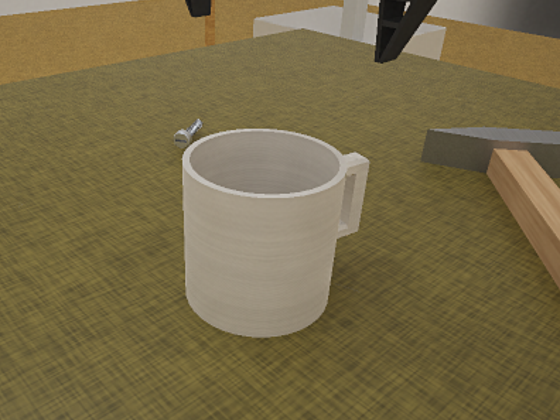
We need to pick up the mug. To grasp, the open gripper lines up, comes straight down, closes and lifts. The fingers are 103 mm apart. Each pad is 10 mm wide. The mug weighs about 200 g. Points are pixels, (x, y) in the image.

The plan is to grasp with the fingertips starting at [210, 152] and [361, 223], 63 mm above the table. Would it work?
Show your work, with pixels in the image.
Way in: clear.
The fingers overlap it by 16 mm from their tips.
Width at the pads: 78 mm
Once gripped, the pads press on it about 10° from head-on.
Weight: about 200 g
Center of mass: [268, 235], 3 mm horizontally from the middle of where it's gripped
The pads can hold that.
Answer: Yes
